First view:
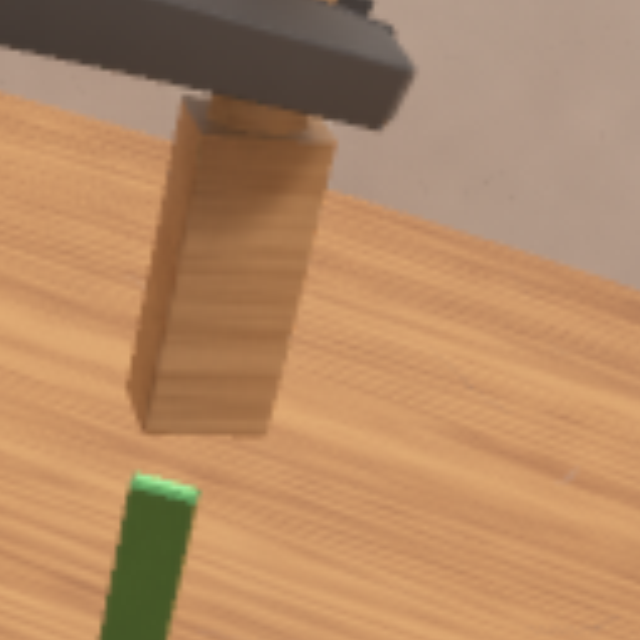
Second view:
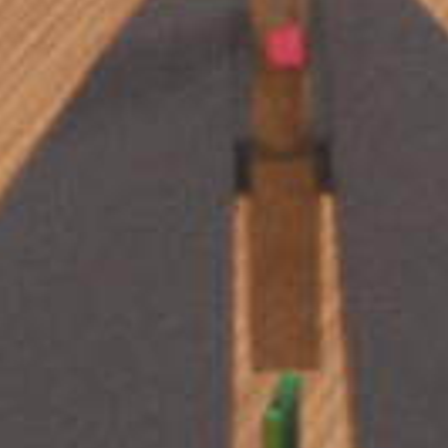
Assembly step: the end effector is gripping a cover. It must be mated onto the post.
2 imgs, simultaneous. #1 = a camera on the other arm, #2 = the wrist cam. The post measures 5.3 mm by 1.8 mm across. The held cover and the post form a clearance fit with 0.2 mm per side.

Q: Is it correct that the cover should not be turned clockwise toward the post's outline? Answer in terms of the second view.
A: No
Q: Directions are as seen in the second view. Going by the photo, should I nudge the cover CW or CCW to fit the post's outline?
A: Nudge it 26° CW.
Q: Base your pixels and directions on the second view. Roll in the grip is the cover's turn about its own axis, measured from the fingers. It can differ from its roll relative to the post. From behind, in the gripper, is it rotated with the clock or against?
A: against
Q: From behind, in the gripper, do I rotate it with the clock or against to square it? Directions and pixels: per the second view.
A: with
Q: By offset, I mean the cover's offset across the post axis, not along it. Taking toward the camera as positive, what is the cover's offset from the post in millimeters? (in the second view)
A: -1 mm
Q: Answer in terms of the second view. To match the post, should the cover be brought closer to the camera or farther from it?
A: Closer
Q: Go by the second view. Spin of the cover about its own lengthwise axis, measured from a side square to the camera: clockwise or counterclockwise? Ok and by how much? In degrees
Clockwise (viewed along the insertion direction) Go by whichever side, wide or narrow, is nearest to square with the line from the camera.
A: 5° counterclockwise
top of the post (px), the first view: (165, 483)
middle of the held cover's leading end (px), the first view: (195, 414)
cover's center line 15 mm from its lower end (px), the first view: (234, 236)
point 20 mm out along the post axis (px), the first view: (211, 251)
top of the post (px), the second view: (280, 390)
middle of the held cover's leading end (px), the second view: (280, 329)
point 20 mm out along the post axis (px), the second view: (276, 227)
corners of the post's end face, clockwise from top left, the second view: (284, 370), (294, 373), (277, 411), (267, 408)
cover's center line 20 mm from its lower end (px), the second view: (279, 157)
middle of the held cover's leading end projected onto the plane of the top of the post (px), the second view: (281, 380)
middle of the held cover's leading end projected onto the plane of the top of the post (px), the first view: (181, 484)
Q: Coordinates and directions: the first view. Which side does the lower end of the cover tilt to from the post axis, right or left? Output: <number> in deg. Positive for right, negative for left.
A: -1
